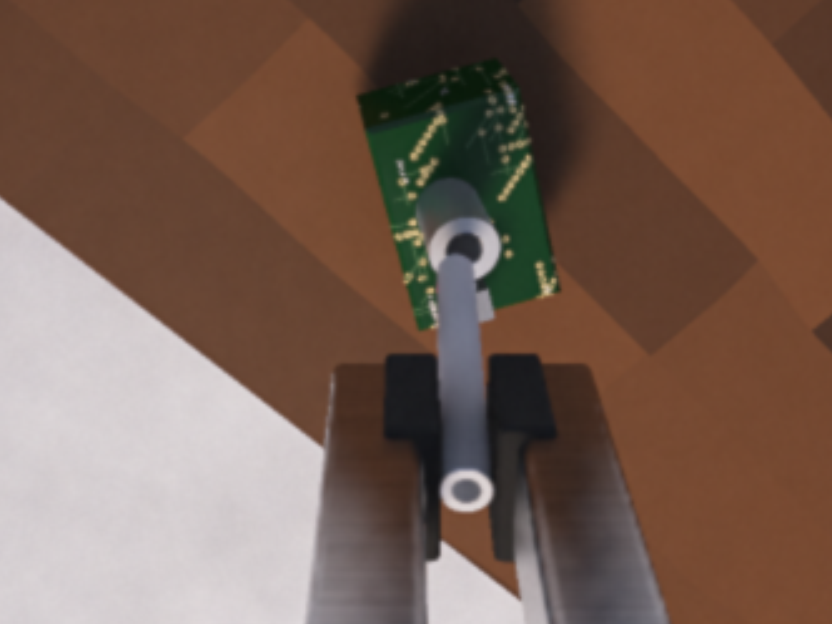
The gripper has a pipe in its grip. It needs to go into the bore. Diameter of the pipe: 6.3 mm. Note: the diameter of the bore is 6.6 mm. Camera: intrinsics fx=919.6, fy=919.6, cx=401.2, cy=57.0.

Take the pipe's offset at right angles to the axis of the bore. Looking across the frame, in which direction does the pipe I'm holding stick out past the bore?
To the left.

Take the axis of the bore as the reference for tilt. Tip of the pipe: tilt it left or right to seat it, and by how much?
Left by 9°
